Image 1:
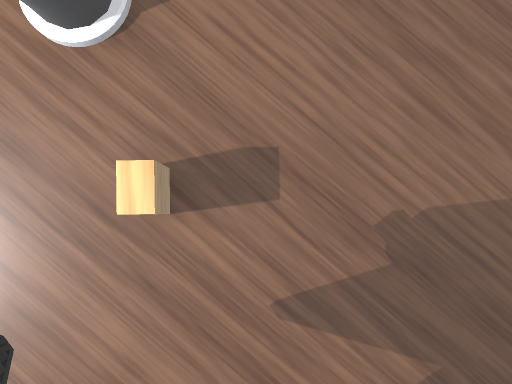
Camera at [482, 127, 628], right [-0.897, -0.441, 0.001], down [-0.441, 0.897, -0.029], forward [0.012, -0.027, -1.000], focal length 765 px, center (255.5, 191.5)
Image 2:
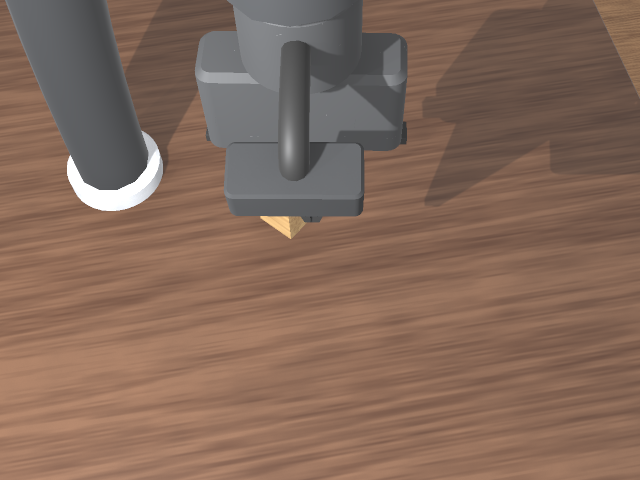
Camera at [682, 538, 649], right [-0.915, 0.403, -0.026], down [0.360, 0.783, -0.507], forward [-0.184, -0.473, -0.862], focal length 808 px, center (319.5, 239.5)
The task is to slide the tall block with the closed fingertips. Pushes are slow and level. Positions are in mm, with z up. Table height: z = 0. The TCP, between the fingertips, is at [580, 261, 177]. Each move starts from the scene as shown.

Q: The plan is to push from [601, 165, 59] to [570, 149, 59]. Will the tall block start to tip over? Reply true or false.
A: true

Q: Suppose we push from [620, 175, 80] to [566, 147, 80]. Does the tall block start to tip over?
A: Yes

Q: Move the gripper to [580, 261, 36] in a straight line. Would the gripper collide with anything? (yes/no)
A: no

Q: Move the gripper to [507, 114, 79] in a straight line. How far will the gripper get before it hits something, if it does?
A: All the way

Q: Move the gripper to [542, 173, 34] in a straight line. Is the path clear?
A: No.
